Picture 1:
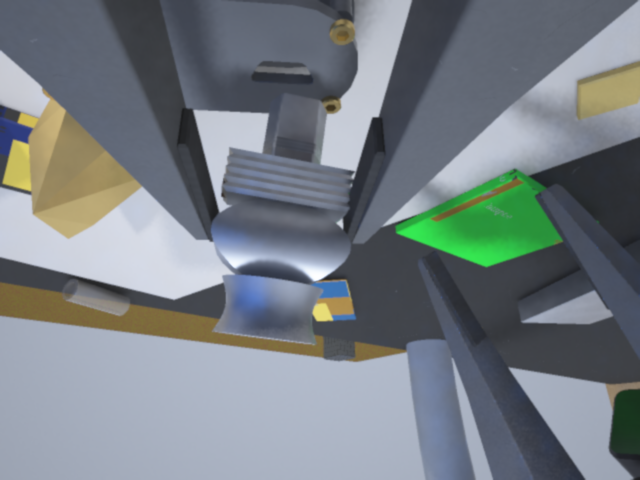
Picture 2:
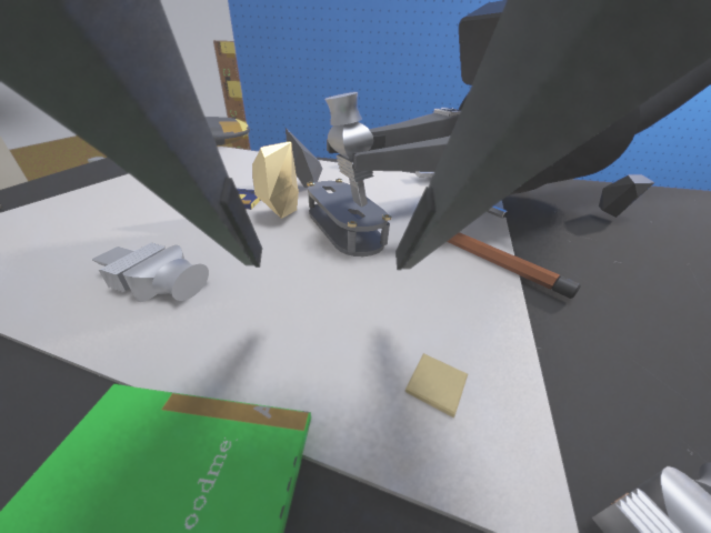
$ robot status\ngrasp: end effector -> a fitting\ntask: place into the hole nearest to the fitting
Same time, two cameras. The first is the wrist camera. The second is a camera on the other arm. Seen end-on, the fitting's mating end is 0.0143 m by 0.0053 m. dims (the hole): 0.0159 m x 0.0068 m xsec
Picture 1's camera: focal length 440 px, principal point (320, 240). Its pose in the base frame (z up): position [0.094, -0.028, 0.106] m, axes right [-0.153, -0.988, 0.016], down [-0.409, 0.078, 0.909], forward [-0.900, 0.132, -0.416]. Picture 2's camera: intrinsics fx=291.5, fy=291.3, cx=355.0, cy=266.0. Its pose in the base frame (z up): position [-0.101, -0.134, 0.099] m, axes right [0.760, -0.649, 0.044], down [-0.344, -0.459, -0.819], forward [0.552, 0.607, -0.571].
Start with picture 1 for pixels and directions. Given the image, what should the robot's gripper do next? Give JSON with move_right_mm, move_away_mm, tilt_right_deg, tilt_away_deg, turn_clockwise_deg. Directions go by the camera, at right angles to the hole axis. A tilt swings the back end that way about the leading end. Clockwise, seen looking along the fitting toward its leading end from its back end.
{"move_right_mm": -4.6, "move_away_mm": -0.3, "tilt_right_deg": 7, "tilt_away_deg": -11, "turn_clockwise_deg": -6}
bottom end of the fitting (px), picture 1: (300, 101)
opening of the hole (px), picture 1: (282, 72)
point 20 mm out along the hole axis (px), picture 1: (281, 137)
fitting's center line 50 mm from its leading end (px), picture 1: (270, 305)
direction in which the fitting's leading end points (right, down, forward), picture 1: [0.12, -0.96, 0.24]
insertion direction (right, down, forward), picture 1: [-0.02, -0.91, 0.42]
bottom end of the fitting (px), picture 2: (361, 202)
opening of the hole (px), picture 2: (357, 213)
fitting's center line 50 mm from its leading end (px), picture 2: (344, 111)
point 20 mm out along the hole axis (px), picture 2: (358, 182)
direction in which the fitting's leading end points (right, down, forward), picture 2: [0.18, 0.82, 0.54]
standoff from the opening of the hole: 0.0089 m
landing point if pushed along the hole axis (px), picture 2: (360, 216)
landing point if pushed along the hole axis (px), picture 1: (300, 74)
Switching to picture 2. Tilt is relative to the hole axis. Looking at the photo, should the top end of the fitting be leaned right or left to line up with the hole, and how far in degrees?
Right, 13°
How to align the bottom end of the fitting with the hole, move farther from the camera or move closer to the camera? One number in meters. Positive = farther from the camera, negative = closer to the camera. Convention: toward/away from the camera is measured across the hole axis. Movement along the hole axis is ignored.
0.0041
